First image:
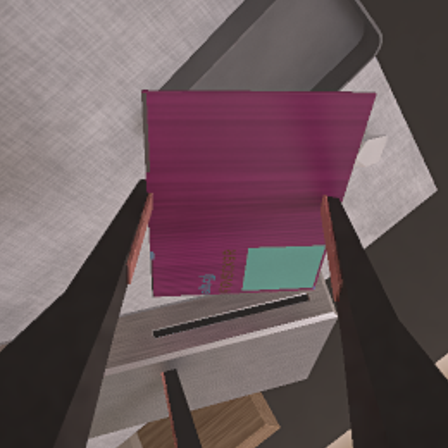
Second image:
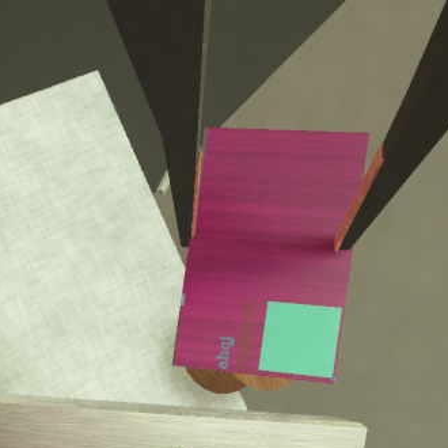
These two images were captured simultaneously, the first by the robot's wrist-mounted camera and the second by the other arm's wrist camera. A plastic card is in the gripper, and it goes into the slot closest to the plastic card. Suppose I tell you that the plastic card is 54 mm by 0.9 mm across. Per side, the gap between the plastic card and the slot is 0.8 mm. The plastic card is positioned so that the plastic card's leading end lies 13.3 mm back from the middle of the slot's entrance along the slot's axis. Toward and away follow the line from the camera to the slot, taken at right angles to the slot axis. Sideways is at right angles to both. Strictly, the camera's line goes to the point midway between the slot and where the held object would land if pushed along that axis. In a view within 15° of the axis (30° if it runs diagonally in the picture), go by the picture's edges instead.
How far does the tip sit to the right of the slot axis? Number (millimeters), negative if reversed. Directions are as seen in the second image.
-0.4
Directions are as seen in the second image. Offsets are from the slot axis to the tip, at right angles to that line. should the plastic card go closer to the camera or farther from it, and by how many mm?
closer to the camera, 2.6 mm
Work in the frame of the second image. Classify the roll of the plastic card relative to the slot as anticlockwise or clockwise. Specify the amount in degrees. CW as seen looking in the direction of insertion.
clockwise, 10°
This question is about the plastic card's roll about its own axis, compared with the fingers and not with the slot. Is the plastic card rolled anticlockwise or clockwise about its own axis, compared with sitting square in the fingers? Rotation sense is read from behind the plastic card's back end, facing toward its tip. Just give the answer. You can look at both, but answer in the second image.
anticlockwise
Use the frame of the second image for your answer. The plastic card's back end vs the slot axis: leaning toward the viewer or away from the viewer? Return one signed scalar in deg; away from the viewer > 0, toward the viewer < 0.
8
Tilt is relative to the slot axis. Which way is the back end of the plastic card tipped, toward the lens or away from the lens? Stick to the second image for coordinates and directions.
Away from the lens
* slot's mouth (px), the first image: (233, 314)
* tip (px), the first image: (234, 292)
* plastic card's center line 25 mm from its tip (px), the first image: (240, 248)
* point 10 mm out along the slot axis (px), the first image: (234, 303)
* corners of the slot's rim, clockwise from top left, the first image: (152, 330), (306, 293), (309, 299), (154, 338)
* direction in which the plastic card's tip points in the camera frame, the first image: [-0.10, 0.68, 0.73]
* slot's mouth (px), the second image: (246, 412)
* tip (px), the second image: (250, 374)
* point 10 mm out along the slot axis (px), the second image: (250, 384)
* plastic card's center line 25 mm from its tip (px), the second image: (260, 303)
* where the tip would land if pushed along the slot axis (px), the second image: (245, 412)
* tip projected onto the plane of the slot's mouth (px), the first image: (233, 307)
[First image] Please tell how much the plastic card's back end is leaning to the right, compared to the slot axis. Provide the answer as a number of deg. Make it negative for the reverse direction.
1
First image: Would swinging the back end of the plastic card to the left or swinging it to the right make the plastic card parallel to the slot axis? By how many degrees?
left, 1°
